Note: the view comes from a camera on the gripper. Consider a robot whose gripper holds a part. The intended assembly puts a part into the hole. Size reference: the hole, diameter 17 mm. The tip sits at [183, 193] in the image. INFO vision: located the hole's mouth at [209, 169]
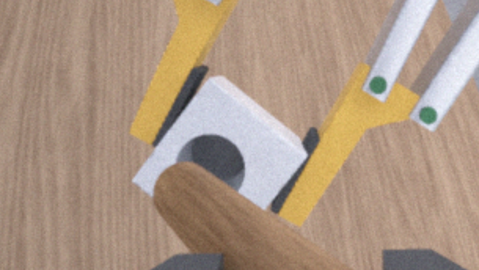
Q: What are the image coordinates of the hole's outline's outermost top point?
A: [208, 134]
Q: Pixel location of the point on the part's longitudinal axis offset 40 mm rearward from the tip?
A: [246, 250]
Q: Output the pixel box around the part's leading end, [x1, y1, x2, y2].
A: [152, 161, 214, 224]
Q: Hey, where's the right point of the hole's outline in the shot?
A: [245, 168]
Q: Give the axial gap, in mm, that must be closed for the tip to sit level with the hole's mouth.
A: Hard to tell when looking along the axis: roughly 17 to 34 mm. A side view would settle it.
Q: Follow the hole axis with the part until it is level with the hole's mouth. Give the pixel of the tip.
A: [195, 175]
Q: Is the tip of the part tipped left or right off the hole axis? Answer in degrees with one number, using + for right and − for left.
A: -20
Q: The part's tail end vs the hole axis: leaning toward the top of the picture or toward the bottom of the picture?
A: Down
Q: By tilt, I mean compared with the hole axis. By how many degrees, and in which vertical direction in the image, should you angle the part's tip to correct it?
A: 3° down
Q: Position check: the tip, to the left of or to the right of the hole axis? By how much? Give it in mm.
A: Left, 4 mm
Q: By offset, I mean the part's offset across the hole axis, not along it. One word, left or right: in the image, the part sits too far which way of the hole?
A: left
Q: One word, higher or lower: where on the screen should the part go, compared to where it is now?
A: higher
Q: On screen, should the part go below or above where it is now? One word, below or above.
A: above
